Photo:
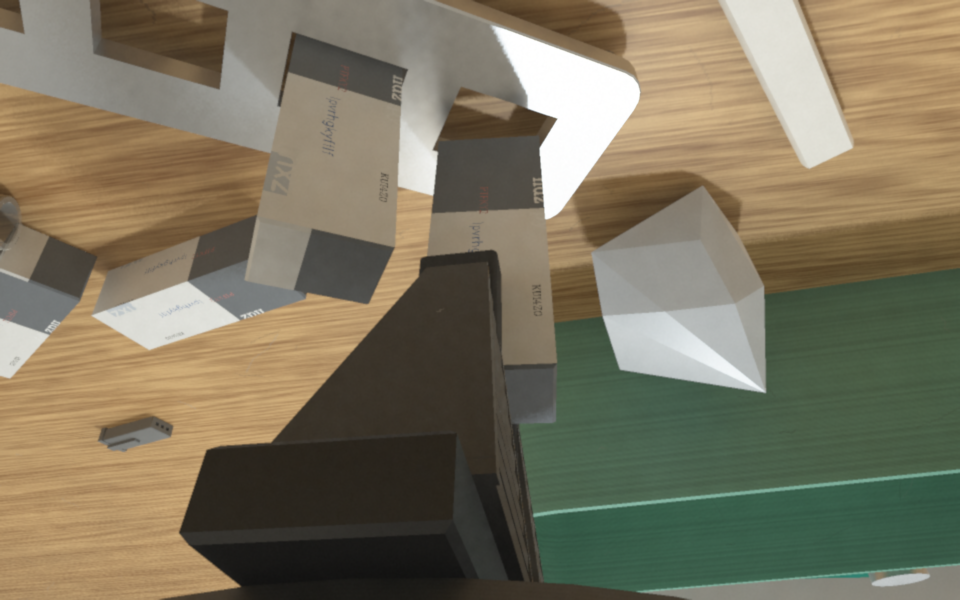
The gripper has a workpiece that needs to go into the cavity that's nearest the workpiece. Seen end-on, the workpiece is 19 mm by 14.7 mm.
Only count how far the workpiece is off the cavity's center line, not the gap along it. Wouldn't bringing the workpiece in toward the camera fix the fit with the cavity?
Yes
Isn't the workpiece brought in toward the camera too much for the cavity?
No
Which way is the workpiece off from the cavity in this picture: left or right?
left
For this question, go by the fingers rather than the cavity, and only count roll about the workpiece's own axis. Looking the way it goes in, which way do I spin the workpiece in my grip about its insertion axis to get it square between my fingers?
Counterclockwise
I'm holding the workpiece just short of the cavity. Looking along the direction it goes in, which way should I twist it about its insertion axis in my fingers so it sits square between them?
Counterclockwise
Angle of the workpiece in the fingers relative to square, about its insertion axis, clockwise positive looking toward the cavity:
+4°
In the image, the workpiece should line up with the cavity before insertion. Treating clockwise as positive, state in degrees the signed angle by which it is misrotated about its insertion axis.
-27°
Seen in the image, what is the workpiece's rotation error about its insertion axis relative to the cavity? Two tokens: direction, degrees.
anticlockwise 27
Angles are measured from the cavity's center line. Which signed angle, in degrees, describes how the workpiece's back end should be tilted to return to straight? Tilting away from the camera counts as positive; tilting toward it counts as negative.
+6°
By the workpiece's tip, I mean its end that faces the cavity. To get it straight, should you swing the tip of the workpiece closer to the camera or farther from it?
closer
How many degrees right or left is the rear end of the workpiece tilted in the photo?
3° left.
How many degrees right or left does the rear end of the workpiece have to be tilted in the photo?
3° right.
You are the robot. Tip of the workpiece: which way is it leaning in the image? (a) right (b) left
a
